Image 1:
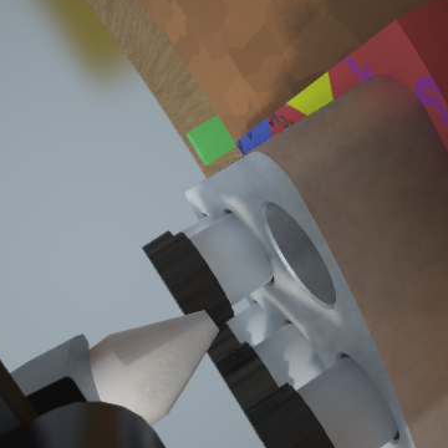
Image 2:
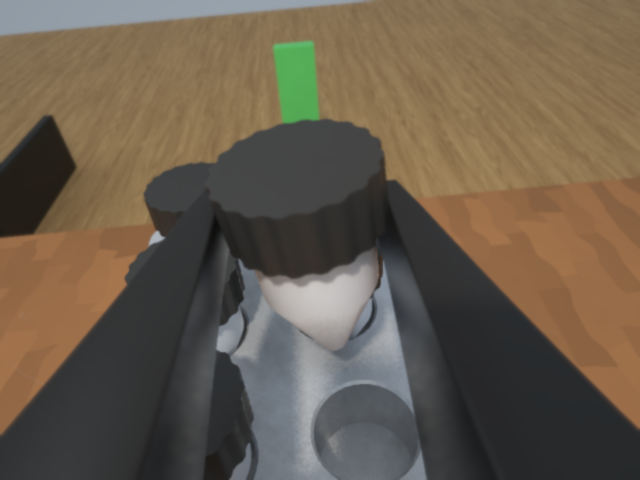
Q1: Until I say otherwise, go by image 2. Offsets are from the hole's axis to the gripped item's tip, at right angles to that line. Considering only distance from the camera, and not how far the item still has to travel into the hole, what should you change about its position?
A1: Move it closer to the camera

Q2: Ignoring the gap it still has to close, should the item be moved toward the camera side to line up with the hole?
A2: Yes

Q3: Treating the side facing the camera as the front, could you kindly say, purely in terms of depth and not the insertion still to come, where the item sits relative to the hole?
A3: Behind it

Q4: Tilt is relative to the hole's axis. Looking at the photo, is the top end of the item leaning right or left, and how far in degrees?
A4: Left, 6°

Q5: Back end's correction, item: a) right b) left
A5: a

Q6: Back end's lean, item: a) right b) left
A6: b

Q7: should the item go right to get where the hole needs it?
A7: yes

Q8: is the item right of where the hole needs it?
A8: no
